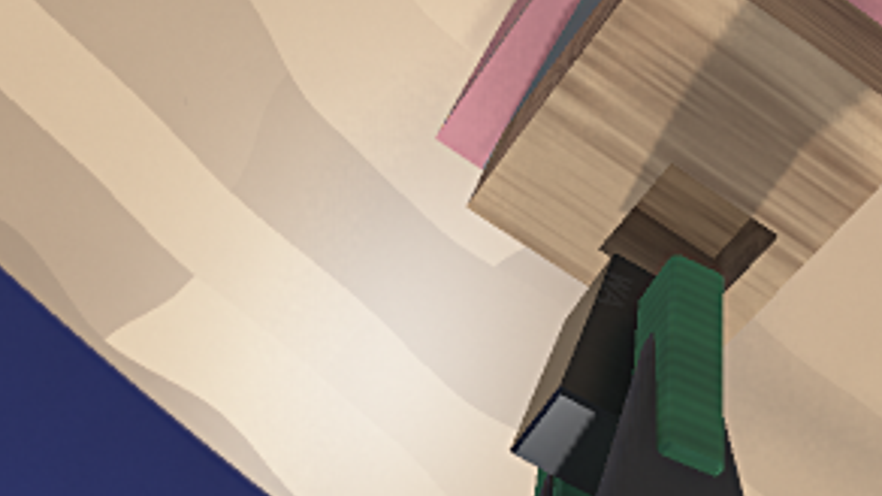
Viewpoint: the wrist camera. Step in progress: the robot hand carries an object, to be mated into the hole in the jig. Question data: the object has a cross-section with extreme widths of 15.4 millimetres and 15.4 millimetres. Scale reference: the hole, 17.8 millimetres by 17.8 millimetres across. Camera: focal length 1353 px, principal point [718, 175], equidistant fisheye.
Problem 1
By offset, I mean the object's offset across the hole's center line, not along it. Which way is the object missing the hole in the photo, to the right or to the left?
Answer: It's missing it to the left.
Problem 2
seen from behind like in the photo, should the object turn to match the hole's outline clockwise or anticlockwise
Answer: clockwise
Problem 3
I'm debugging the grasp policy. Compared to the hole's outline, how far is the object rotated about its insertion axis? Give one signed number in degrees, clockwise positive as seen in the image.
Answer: -5°
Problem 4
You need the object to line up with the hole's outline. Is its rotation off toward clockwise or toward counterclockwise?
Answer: It's off toward counterclockwise.
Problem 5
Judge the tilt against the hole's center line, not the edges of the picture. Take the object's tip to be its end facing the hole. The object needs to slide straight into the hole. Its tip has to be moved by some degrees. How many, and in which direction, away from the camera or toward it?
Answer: 7 degrees, away from the camera.
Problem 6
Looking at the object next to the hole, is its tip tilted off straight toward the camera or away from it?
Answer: Its tip is tilted off toward the camera.
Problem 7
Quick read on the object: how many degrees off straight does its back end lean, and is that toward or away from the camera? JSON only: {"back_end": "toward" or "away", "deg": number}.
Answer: {"back_end": "away", "deg": 7}
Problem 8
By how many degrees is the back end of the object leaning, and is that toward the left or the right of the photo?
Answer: 4°, toward the left.
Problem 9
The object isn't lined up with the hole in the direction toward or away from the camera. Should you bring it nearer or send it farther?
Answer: Nearer
